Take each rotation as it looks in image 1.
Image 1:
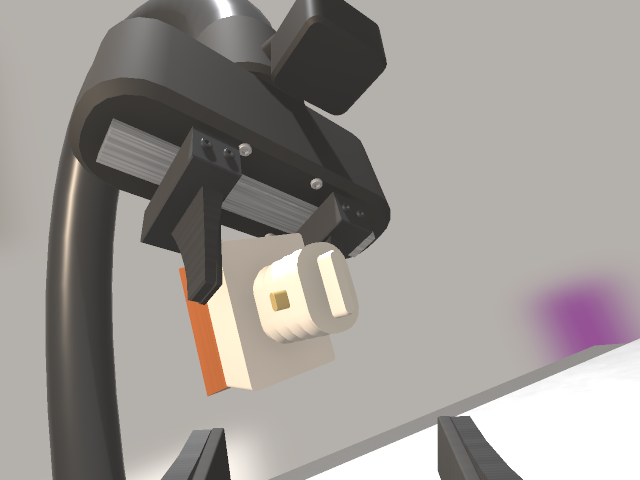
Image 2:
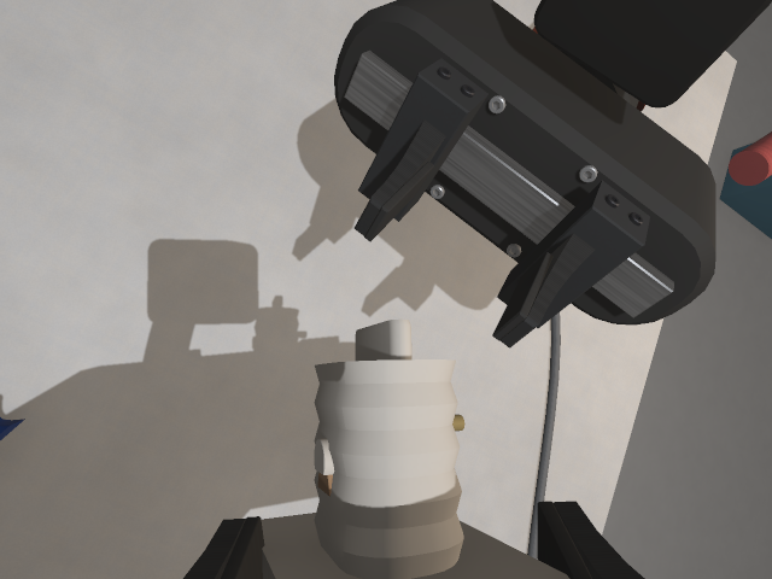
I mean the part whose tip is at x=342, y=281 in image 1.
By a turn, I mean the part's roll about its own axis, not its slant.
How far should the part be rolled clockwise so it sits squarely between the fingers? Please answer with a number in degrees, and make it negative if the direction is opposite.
24
